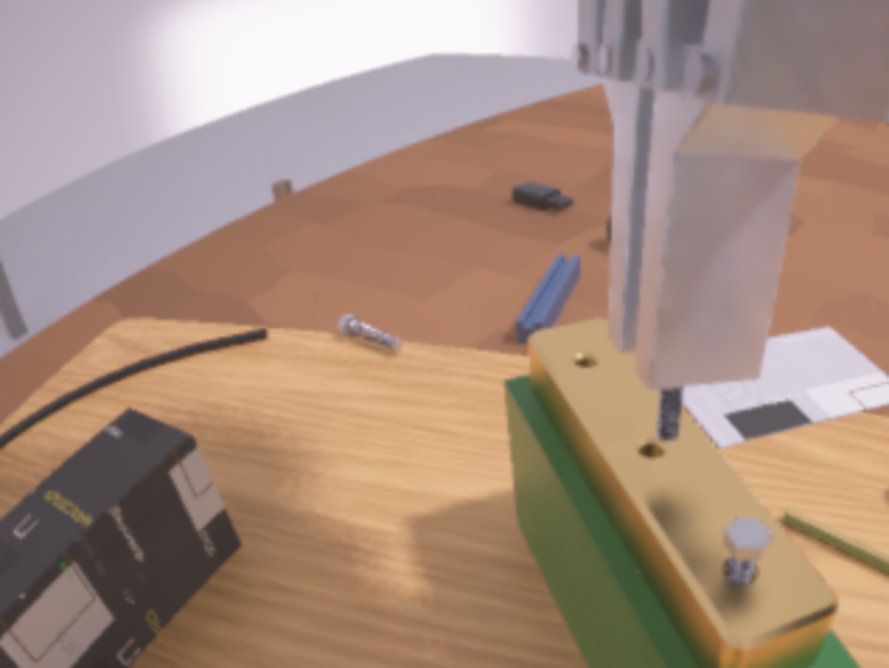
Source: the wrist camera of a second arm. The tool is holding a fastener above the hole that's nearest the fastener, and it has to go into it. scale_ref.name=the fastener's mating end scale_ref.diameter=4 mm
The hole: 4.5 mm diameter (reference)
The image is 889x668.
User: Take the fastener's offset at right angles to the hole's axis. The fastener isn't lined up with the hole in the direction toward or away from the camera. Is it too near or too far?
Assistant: Too near
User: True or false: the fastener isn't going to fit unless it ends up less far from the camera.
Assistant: False
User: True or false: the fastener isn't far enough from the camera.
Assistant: True
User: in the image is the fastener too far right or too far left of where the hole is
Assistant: too far right
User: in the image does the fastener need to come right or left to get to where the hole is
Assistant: left
